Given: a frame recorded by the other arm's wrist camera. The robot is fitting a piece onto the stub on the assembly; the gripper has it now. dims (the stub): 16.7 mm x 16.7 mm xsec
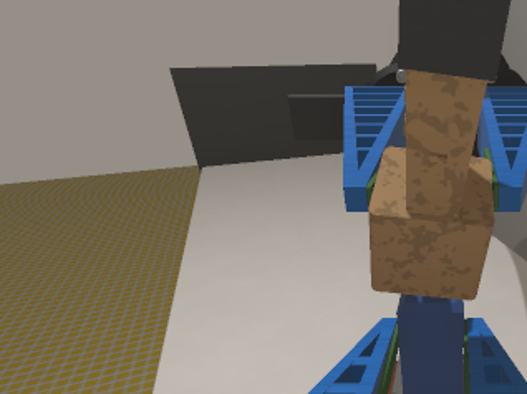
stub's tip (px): (431, 289)
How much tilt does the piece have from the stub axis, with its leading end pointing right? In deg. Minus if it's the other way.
-5.8
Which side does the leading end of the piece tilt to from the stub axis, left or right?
left
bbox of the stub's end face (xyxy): [404, 277, 456, 302]
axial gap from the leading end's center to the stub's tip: 15.0 mm
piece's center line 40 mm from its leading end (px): (446, 76)
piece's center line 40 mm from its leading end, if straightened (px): (419, 56)
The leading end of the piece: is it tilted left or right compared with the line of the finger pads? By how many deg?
left, 7.3°
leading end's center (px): (427, 259)
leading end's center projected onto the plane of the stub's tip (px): (429, 315)
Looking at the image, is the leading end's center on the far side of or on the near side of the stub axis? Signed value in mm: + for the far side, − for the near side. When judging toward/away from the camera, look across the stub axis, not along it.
-12.4
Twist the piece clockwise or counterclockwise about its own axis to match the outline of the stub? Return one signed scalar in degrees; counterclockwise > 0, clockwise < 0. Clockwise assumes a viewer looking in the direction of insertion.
0.0
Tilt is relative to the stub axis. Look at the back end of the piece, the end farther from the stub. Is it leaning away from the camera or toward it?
Toward it
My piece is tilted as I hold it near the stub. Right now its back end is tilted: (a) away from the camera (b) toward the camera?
b
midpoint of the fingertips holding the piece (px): (432, 199)
